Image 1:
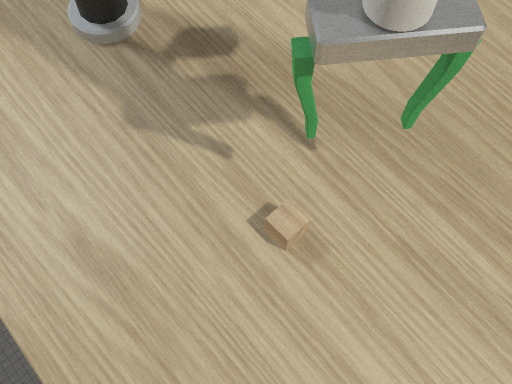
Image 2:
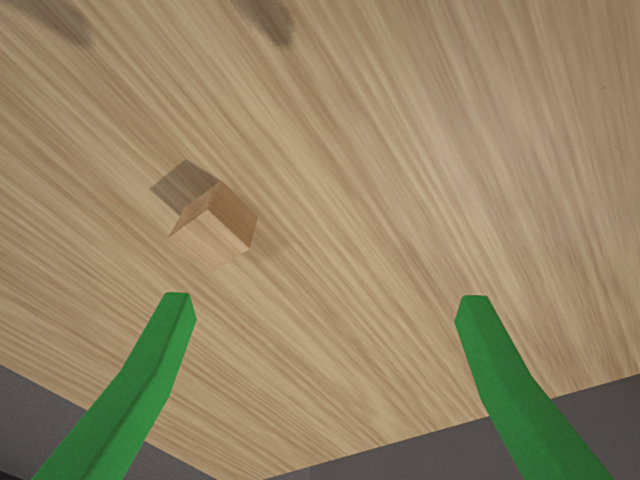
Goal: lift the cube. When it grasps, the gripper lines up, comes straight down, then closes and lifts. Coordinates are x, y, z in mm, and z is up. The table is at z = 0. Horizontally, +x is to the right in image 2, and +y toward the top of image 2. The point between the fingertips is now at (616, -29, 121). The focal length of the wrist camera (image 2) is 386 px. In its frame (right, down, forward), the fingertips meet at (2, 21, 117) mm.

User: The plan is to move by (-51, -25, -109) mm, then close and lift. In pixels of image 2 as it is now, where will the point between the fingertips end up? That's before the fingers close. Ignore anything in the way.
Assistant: (236, 194)

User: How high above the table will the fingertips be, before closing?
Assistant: 12 mm

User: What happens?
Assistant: A finger catches its edge, and pushes it aside.
